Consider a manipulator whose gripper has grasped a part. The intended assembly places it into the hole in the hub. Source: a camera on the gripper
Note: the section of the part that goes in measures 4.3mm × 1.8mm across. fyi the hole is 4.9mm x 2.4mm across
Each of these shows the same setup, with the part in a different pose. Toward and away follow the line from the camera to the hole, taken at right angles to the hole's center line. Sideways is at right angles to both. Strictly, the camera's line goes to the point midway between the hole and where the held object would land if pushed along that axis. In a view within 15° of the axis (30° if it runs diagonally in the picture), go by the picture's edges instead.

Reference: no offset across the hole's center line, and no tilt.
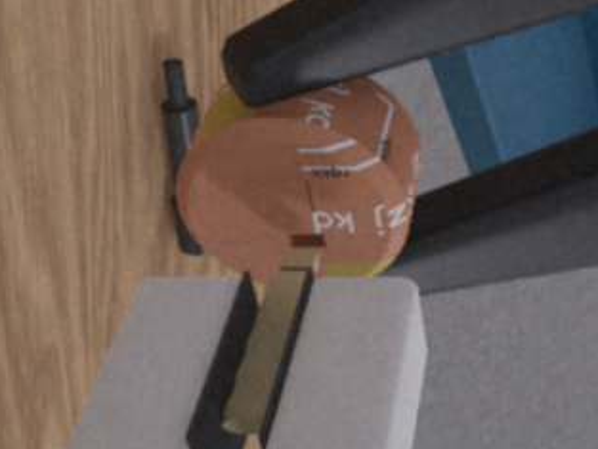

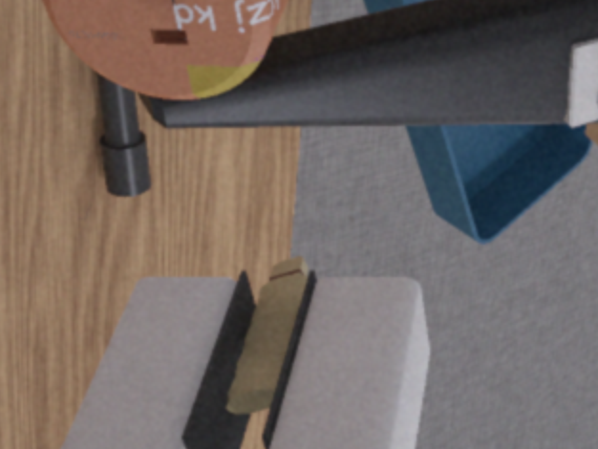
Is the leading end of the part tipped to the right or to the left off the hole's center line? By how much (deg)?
0°
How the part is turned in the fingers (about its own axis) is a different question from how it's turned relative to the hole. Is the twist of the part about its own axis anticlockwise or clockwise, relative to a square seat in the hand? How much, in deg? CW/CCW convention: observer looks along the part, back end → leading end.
15° anticlockwise
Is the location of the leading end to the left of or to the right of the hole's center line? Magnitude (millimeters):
26.7 mm right
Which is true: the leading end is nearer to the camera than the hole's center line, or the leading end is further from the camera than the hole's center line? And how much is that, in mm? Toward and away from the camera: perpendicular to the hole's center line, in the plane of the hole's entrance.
10.9 mm further
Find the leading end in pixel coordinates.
(292, 262)
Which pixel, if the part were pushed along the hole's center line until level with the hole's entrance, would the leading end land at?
(323, 167)

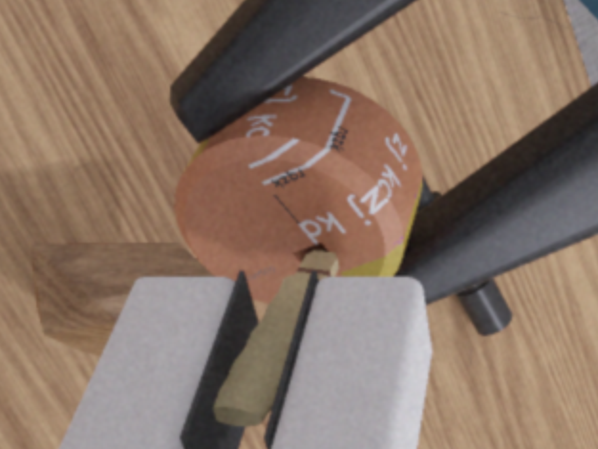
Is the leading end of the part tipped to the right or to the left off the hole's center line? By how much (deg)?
6° right
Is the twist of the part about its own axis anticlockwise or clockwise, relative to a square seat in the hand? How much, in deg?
0°
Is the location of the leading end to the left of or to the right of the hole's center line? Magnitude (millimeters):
1.8 mm right
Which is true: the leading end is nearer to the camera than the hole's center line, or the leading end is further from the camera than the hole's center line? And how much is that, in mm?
0.9 mm nearer
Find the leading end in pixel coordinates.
(326, 255)
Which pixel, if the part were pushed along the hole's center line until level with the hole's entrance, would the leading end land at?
(326, 253)

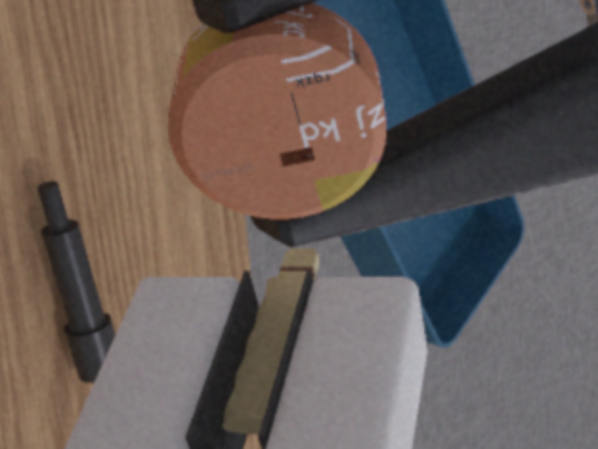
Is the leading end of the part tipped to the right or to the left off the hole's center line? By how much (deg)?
12° right
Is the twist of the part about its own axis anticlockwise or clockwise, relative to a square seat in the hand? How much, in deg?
0°
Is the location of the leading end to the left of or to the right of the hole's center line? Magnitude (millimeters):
0.7 mm right
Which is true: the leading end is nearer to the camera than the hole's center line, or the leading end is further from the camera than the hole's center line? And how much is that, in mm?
2.8 mm further
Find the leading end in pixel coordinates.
(304, 251)
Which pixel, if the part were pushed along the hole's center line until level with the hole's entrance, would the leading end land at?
(302, 172)

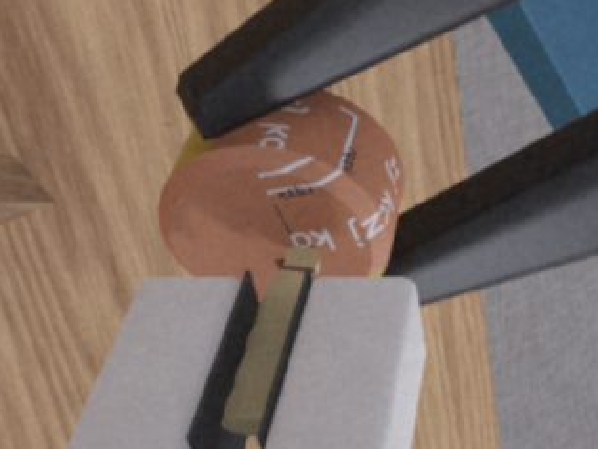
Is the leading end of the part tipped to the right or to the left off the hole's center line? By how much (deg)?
0°
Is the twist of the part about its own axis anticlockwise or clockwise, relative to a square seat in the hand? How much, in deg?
9° clockwise
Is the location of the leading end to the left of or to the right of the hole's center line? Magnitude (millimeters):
1.1 mm right
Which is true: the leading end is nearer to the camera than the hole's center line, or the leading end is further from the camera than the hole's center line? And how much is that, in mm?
3.1 mm nearer
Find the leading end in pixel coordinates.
(306, 250)
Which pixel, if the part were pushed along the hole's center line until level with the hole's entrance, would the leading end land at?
(306, 250)

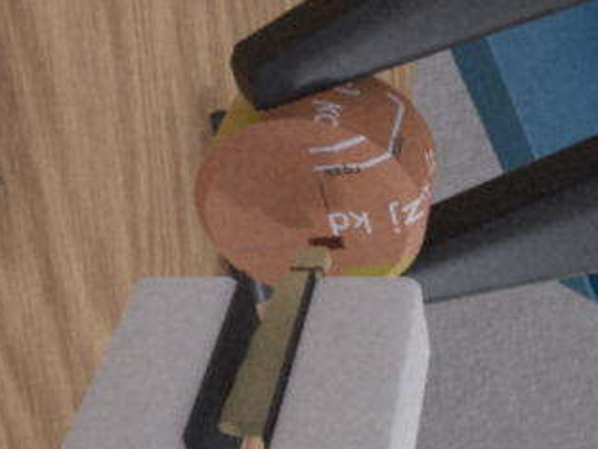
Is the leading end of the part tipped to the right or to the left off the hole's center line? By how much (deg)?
3° right
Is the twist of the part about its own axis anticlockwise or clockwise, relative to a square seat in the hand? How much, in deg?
5° anticlockwise
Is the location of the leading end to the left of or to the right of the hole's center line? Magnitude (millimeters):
0.9 mm left
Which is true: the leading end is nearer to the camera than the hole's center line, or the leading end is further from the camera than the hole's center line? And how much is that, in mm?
0.5 mm nearer
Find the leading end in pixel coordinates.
(316, 250)
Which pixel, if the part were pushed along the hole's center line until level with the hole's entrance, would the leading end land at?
(320, 239)
